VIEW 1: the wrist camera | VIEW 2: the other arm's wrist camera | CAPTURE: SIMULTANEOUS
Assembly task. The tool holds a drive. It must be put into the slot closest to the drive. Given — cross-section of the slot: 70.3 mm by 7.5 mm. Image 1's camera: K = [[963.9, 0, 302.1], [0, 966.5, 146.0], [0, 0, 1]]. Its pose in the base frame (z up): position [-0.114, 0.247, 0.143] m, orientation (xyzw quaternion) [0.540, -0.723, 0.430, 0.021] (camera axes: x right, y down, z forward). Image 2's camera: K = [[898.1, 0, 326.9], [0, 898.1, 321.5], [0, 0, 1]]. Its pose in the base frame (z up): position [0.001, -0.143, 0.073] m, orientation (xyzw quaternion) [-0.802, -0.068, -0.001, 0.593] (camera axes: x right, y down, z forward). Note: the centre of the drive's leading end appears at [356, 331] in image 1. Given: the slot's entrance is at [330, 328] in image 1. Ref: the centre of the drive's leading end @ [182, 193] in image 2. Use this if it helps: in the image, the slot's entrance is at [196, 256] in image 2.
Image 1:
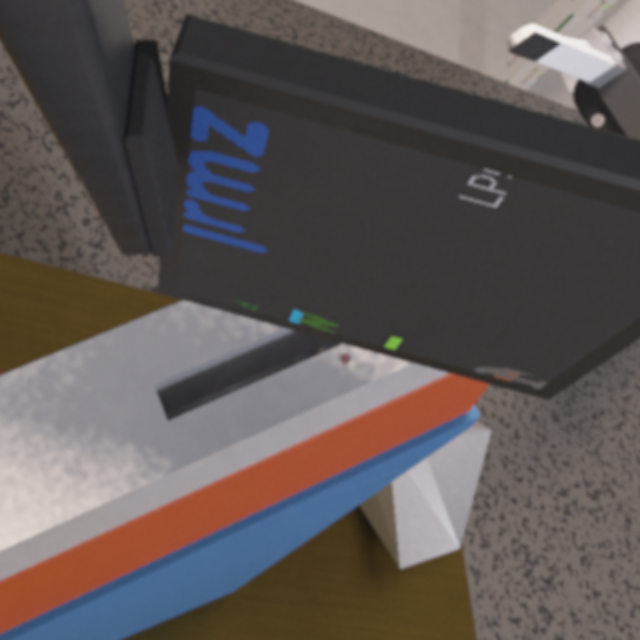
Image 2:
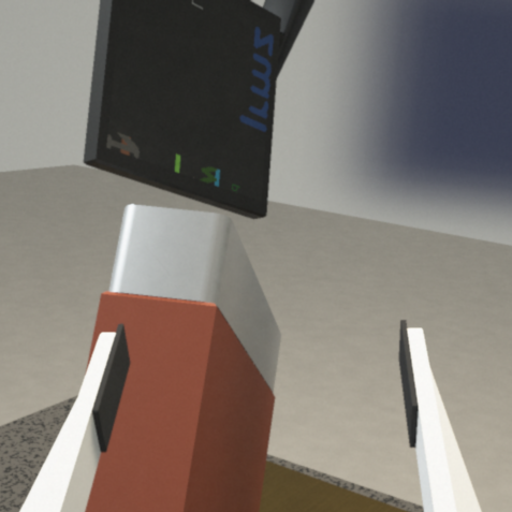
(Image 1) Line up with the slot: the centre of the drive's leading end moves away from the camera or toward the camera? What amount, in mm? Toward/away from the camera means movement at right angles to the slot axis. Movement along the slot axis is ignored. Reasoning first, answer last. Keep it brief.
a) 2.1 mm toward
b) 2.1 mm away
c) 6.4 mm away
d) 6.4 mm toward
Image 1: leading end at [356, 331], slot at [330, 328]
Image 2: leading end at [182, 193], slot at [196, 256]
Let g be the gap along the axis, d the offset away from image 1's camera, and s the offset to the right in image 1
s ≈ 4.6 mm
In image 1 it looks 0.4 mm out along the axis: 0.33 g + 0.95 d - 0.04 s = 0.4
In image 2 it looks 18.7 mm out along the axis: 0.96 g + 0.22 d + 0.18 s = 18.7
Solving: g = 20.1 mm, d = -6.4 mm
So: c
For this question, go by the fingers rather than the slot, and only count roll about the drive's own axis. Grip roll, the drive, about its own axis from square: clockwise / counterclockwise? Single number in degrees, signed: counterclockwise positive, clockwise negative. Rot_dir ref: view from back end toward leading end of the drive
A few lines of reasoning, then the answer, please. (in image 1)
Across its leading end, its midline runs from [167, 279] to [544, 382]
Square in the fingers, that would run from [158, 328] to [542, 333]
So it's rolled about 15° clockwise
So: -15
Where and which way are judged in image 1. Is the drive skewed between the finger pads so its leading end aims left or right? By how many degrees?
left, 9 degrees
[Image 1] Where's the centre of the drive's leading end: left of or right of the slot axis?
right
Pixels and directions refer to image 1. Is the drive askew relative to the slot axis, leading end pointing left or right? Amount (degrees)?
left, 7 degrees
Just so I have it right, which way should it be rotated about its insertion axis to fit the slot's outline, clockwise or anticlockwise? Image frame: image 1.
Anticlockwise
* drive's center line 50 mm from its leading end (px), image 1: [432, 210]
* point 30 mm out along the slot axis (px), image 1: [341, 270]
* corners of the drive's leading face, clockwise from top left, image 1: [171, 266], [545, 369], [542, 396], [163, 292]
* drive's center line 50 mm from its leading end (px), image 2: [195, 44]
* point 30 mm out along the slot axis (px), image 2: [211, 166]
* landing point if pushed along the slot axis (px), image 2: [171, 253]
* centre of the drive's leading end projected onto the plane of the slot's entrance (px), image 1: [347, 365]
